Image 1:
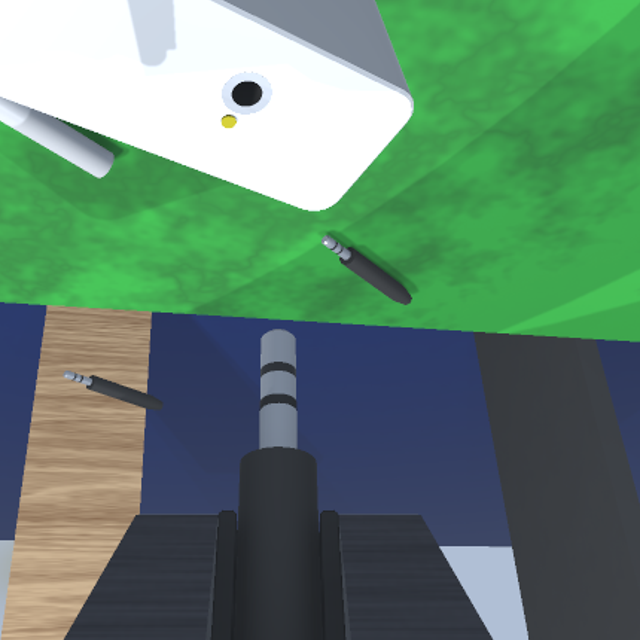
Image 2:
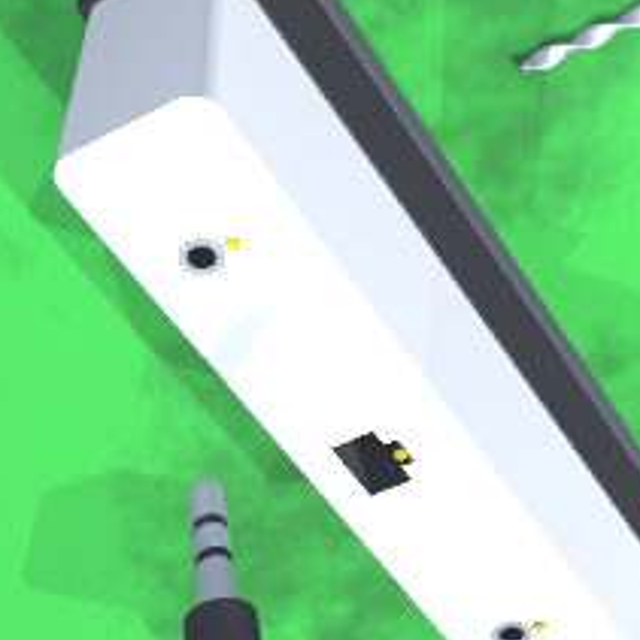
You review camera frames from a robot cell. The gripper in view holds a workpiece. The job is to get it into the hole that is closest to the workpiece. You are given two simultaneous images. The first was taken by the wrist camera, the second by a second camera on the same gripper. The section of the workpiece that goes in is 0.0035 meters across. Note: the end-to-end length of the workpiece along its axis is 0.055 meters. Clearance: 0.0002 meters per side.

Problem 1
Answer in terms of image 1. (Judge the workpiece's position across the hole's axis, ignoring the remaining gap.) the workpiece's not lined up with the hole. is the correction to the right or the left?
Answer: to the right
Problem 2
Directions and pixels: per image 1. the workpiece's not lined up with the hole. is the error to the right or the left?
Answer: to the left
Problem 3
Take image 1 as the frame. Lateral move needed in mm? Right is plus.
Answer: 0.9 mm
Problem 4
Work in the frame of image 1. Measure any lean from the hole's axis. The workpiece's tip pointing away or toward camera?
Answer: toward
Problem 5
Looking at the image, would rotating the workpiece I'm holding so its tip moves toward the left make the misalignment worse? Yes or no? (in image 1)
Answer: No
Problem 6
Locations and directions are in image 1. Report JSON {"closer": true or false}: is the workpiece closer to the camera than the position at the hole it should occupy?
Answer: {"closer": false}
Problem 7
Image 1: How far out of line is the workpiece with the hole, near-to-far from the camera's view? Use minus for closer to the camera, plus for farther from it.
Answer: +2.8 mm
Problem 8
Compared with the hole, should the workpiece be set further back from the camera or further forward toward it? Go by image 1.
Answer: Further forward
